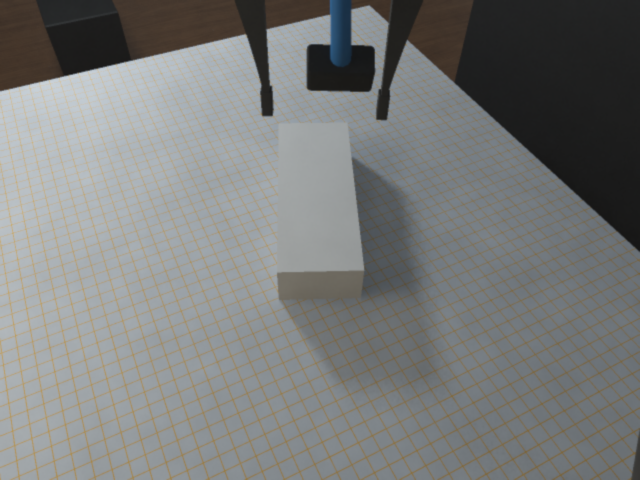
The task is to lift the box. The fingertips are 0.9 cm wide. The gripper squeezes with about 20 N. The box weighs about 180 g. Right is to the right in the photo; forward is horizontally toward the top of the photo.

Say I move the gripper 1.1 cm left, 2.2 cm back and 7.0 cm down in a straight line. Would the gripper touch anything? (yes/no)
no
